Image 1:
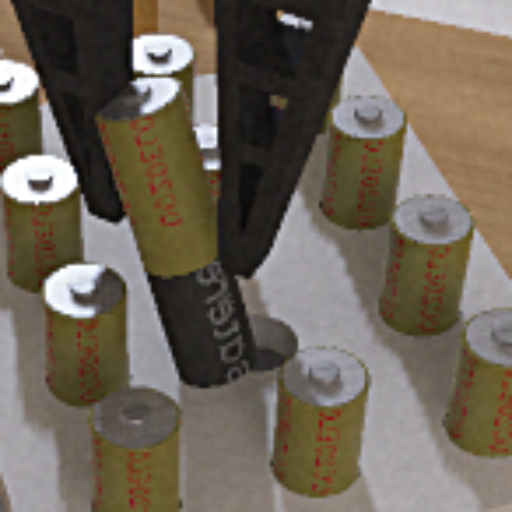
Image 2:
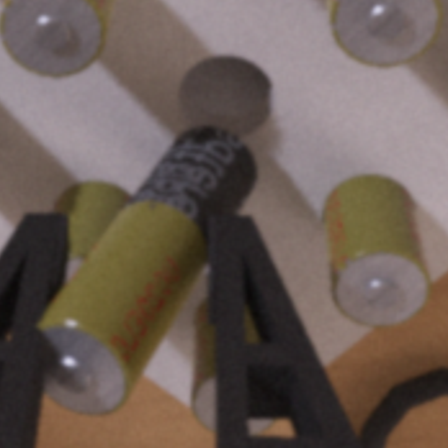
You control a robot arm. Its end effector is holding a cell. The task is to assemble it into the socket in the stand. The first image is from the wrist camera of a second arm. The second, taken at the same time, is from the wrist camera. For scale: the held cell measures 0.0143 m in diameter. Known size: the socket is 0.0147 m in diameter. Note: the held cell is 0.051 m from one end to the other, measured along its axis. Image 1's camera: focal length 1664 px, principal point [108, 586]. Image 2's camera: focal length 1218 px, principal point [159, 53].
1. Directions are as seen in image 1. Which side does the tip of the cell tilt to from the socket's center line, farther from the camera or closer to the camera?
closer
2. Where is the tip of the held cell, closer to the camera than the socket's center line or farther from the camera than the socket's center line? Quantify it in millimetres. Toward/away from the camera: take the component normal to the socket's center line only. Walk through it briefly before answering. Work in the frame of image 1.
Image 1: tip at [218, 364], socket at [256, 343]
Image 2: tip at [214, 164], socket at [226, 97]
Let g be the gap along the axis, d the offset away from image 1's camera, and s the offset to the right in image 1
s ≈ -6.5 mm
In image 1 it looks -3.9 mm out along the axis: 0.74 g + 0.67 d + 0.01 s = -3.9
In image 2 it looks 10.4 mm out along the axis: 0.48 g - 0.77 d - 0.42 s = 10.4
Solving: g = 2.5 mm, d = -8.4 mm
So: closer, 8.4 mm
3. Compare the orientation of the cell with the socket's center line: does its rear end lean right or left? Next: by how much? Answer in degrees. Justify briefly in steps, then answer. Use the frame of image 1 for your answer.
Tip at [218, 364]
50 mm back along its center line: [137, 97]
If it were straight, that would be at [226, 114]
The difference has a component of 91.1 px left
At about 6.61 px/mm, that's 91.1 / 6.61 = 13.8 mm
Its rear end leans asin(13.8 / 50) = 16° that way, so its tip points right
So: left, 16°
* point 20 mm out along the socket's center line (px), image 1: [261, 252]
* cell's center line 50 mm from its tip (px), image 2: [75, 371]
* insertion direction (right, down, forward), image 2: [0.06, -0.45, 0.89]
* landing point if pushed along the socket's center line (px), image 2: [214, 156]
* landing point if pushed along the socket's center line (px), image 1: [217, 375]
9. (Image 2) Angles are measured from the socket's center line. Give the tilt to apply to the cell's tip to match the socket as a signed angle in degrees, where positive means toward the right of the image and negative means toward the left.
-18°
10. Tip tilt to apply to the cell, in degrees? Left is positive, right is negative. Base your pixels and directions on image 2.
+18°
